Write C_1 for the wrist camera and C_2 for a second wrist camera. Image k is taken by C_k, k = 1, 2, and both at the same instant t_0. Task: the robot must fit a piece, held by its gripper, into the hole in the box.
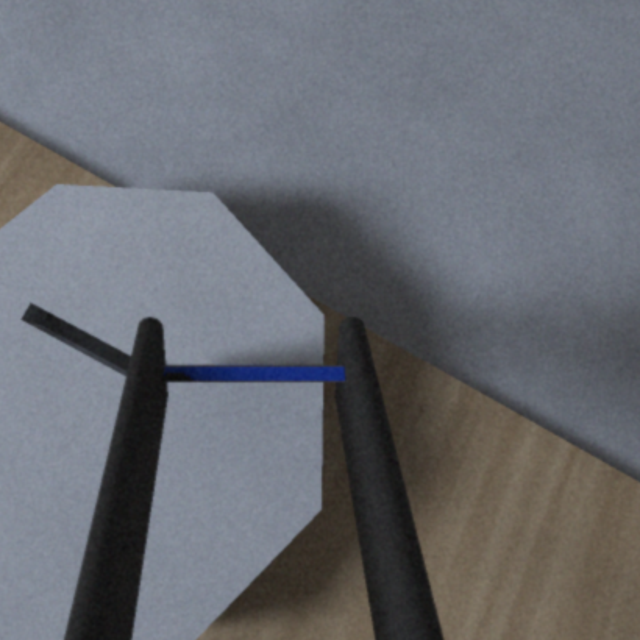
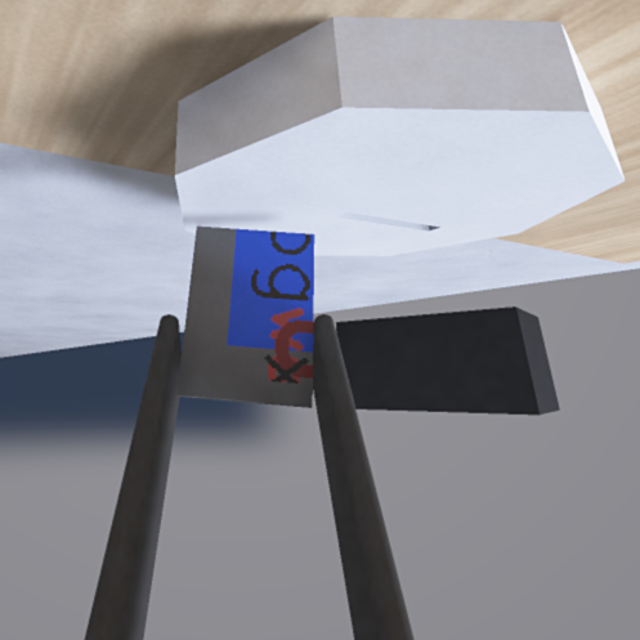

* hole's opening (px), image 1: [82, 341]
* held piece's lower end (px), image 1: [240, 370]
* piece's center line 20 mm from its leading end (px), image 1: [248, 372]
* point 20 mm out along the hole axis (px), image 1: [50, 334]
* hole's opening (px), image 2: [390, 222]
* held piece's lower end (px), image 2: [255, 231]
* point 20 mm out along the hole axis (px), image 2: [403, 318]
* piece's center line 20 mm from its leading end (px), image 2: [248, 332]
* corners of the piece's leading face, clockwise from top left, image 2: [196, 225], [314, 233], [313, 236], [197, 228]
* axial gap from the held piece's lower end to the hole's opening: 3.2 mm
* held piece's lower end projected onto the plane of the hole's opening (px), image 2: [254, 216]
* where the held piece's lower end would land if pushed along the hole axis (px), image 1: [240, 370]
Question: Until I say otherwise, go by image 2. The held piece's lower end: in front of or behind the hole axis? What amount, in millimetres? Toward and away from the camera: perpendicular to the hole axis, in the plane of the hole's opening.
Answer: 9.9 mm in front
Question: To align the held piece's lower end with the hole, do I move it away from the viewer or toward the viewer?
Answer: away
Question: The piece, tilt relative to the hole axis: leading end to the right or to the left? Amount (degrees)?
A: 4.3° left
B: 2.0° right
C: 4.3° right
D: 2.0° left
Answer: C
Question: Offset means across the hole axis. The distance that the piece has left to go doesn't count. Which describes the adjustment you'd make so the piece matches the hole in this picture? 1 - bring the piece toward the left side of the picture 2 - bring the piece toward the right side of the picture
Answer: 2
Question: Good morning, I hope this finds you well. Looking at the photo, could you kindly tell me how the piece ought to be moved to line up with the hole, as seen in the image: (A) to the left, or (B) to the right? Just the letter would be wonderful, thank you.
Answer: B
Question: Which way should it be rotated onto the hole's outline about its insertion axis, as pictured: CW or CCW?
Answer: CW
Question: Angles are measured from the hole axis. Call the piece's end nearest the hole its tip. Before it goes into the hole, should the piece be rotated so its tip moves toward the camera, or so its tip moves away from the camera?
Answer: It should be rotated so its tip moves toward the camera.
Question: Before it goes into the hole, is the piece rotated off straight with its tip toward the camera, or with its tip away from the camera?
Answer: It's rotated with its tip away from the camera.
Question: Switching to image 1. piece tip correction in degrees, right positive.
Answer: 4.7
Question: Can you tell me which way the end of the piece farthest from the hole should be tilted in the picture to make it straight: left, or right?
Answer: Left
